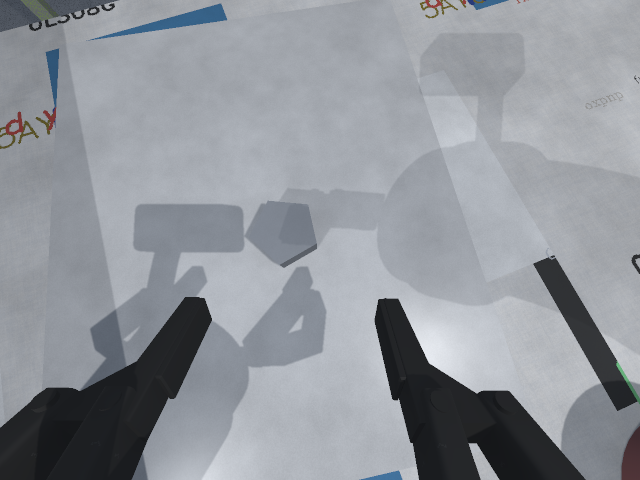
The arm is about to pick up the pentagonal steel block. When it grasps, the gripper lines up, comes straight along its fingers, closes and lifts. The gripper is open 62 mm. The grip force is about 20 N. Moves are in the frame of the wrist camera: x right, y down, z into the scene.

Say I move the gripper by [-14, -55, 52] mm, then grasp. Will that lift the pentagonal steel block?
No.

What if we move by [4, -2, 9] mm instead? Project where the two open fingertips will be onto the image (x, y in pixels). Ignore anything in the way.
[229, 298] and [380, 298]

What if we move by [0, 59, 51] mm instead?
[249, 384] and [355, 385]

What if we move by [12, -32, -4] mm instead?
[237, 221] and [412, 222]
